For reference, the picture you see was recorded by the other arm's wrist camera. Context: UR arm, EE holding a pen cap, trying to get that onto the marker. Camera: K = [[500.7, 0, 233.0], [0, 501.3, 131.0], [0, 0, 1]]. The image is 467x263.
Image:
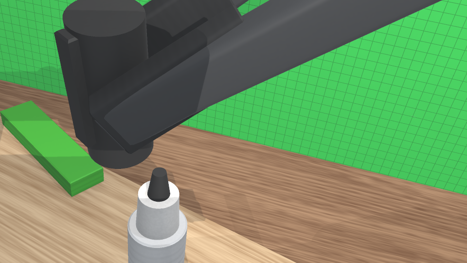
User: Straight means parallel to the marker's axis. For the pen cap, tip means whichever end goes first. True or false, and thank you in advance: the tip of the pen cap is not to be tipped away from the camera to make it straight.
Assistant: True
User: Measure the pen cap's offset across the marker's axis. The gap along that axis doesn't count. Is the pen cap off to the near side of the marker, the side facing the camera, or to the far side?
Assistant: near
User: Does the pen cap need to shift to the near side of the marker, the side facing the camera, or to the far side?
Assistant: far
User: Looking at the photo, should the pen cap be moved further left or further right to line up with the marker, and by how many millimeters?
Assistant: Further right, 11.0 mm
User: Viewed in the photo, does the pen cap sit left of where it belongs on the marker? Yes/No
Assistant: Yes
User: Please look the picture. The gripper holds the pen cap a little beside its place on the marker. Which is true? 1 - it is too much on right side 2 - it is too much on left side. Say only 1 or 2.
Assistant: 2
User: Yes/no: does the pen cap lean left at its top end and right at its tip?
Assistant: yes
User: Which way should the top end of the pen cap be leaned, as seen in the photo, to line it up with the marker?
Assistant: Right
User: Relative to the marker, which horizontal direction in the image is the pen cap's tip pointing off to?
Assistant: Right
